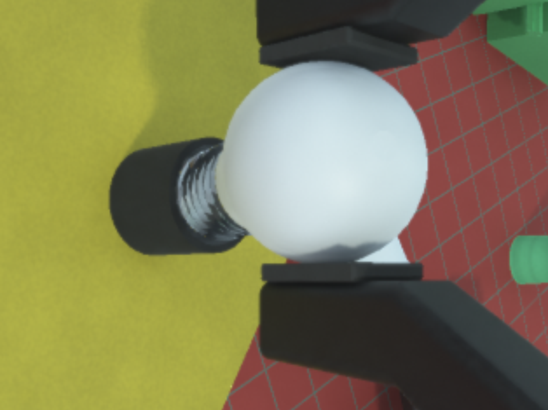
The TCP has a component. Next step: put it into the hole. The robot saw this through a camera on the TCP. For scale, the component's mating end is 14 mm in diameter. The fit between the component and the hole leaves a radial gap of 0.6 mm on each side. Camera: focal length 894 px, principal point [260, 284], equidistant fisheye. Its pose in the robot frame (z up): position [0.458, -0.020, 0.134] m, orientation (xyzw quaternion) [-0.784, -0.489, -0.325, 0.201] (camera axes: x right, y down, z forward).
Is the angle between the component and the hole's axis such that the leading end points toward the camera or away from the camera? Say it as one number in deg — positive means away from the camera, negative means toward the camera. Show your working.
If it were straight, the component would be seen about 42° from end-on
It's seen about 27° from end-on
Its rear end leans 42 - 27 = 15° toward the camera, so its leading end points away from the camera
Final answer: 15

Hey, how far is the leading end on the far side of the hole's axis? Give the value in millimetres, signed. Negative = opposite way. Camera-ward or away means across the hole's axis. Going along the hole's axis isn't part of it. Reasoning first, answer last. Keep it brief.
Leading end at [217, 194], hole at [214, 195]
Gap along the axis ≈ 2.5 mm
Pushed straight in, it lands at [206, 195]
Its miss has a component of 8.1 px toward the camera
Scale that way ≈ 4.95 px/mm
Offset = 8.1 / 4.95 = 1.6 mm
Final answer: -1.6

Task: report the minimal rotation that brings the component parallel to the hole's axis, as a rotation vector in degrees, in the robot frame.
[-14, 9, 0]

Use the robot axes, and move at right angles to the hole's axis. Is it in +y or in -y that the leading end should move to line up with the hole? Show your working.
Move down in the image ≈ 0.0 mm, along [0.95, -0.30, 0.00]
Move away from the camera ≈ 1.6 mm, along [0.30, 0.95, 0.00]
y: 0.0 × -0.3 + 1.6 × 0.95 = 1.5 mm
Final answer: +y

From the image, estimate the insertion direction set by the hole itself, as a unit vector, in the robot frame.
[0.00, 0.00, -1.00]

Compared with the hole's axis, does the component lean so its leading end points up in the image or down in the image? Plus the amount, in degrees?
down, 5°

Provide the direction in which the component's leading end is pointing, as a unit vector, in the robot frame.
[0.16, 0.24, -0.96]

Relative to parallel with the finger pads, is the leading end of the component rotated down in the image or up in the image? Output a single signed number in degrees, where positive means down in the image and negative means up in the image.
3

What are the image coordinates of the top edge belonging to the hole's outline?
[209, 145]

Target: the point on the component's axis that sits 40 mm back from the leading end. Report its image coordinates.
[376, 148]

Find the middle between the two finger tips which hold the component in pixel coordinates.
[296, 167]

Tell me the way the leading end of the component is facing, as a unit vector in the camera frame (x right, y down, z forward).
[-0.48, 0.04, 0.88]

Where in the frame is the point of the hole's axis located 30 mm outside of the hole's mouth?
[372, 179]

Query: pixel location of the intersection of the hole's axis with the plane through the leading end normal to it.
[225, 193]
